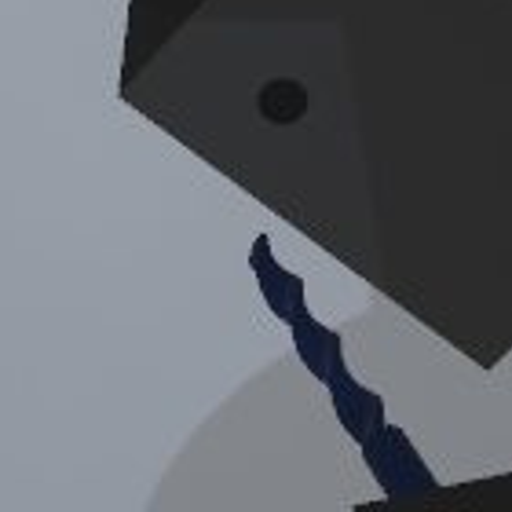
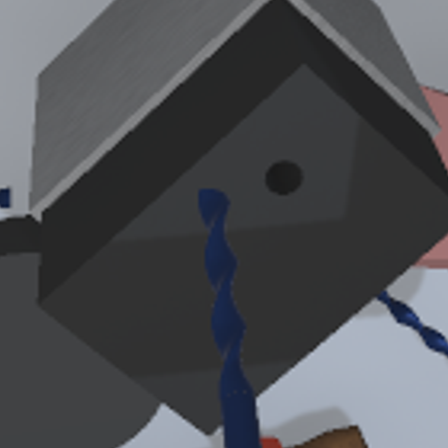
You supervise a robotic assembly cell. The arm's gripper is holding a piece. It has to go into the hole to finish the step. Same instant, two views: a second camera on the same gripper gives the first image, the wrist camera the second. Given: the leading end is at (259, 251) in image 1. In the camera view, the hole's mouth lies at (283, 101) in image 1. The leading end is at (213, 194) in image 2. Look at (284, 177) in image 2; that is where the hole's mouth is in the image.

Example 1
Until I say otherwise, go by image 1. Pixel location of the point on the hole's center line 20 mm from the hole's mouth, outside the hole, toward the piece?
(288, 219)
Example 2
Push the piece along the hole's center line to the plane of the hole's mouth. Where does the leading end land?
(258, 194)
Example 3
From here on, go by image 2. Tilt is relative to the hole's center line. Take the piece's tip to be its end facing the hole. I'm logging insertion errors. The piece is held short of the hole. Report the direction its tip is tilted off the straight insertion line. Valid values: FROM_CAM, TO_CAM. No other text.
TO_CAM
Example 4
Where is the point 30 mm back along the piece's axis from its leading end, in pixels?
(238, 404)
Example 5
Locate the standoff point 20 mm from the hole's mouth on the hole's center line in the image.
(305, 260)
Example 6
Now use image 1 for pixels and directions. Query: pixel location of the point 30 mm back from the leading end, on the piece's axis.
(386, 448)
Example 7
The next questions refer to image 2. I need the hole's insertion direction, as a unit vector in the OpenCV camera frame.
[-0.03, -0.25, 0.97]
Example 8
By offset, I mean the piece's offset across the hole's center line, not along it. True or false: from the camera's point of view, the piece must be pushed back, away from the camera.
True
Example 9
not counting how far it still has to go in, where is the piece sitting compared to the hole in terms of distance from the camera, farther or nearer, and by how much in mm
nearer, 4.9 mm
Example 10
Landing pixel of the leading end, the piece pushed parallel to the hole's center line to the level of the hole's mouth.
(207, 157)
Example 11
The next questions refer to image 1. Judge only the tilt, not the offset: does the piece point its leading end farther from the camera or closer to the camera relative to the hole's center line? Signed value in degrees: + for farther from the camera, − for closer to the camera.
+1.8
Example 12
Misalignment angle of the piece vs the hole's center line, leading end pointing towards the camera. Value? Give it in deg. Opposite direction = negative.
-1.8
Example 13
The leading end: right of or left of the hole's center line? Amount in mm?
left, 2.6 mm
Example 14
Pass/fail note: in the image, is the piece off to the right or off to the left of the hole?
Off to the left
